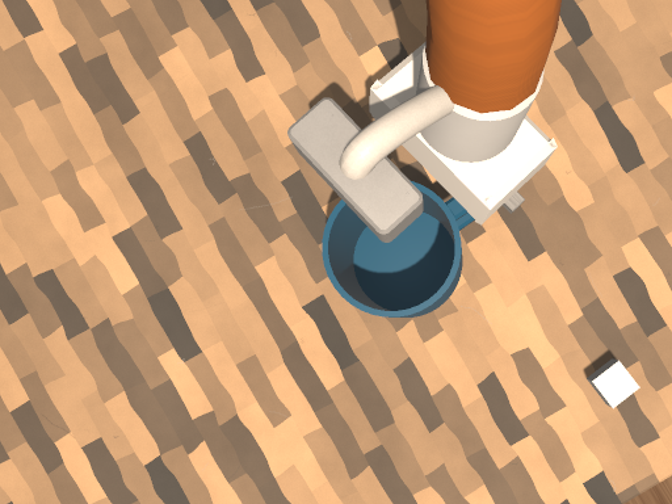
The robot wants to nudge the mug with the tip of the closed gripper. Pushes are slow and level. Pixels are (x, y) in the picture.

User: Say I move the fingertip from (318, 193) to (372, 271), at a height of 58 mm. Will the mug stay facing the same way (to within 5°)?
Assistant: No
